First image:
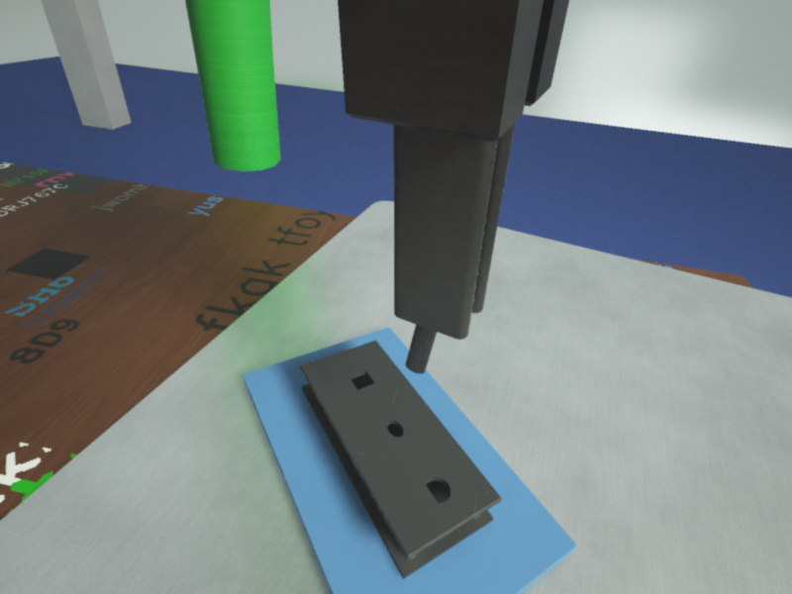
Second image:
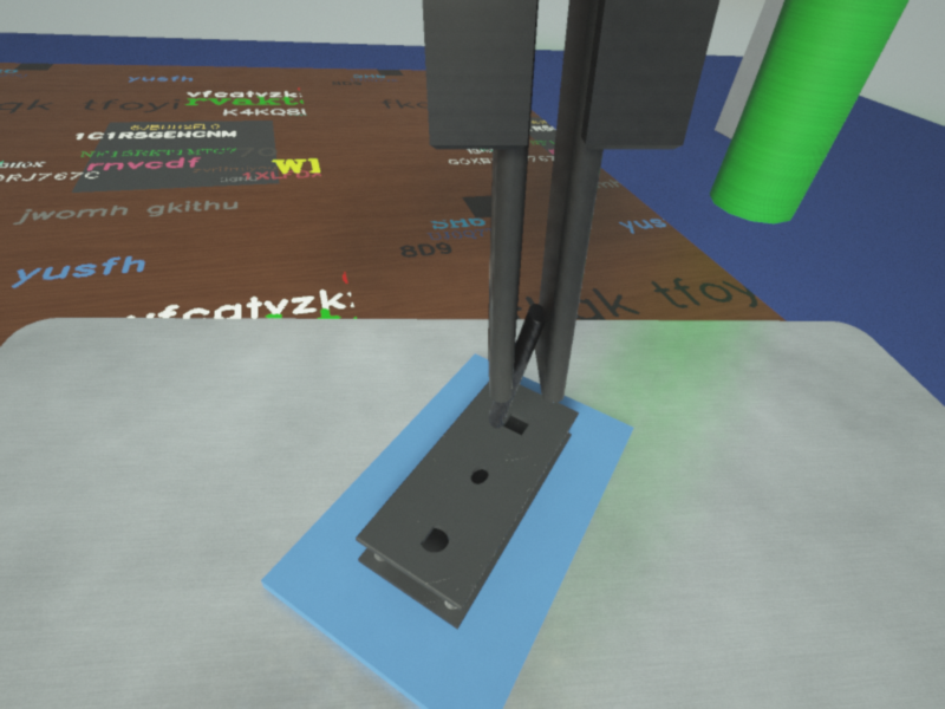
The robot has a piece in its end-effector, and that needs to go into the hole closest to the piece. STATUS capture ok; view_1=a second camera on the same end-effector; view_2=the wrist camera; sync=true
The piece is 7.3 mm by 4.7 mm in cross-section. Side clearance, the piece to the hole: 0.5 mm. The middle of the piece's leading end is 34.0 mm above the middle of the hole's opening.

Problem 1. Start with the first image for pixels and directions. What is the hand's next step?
Swing the piece's back end 5.6° left and 5.2° closer to the camera, pivoting on its leading end. Roll it 30.8° clockwise, as seen from its back end. Move the piece 4.0 mm left. Then slide it straight in.
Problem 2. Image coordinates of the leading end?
[415, 368]
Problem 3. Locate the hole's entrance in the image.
[395, 428]
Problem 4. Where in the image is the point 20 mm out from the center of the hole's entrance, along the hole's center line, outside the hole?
[399, 393]
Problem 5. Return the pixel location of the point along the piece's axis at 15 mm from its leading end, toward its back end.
[424, 333]
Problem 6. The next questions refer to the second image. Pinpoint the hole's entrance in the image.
[480, 474]
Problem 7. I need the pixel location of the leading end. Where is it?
[495, 419]
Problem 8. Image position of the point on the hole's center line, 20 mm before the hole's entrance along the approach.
[486, 438]
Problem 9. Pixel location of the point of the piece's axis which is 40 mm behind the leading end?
[535, 319]
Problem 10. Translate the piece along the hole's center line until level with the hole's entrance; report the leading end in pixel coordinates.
[483, 484]
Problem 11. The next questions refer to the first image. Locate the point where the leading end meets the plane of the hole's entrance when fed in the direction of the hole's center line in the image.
[405, 430]
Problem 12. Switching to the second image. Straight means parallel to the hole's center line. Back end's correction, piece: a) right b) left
b
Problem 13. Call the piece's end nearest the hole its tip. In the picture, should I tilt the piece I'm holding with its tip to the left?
No
